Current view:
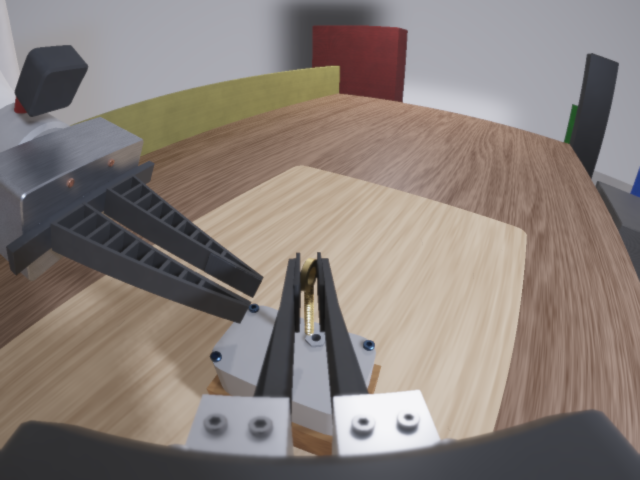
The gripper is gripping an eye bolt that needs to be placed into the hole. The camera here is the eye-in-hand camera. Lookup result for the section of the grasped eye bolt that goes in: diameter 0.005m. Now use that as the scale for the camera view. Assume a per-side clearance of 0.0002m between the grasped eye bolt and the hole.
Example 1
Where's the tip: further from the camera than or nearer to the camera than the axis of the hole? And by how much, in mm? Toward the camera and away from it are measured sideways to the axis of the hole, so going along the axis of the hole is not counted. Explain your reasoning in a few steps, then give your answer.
Tip at (309, 332), hole at (316, 337)
Gap along the axis ≈ 8.4 mm
Pushed straight in, it lands at (309, 342)
Its miss has a component of 4.4 px nearer to the camera
Scale that way ≈ 1.42 px/mm
Offset = 4.4 / 1.42 = 3.1 mm
So: 3.1 mm nearer
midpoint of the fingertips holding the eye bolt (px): (308, 272)
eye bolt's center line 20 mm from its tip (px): (309, 304)
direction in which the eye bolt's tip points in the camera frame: [-0.02, 0.85, 0.53]
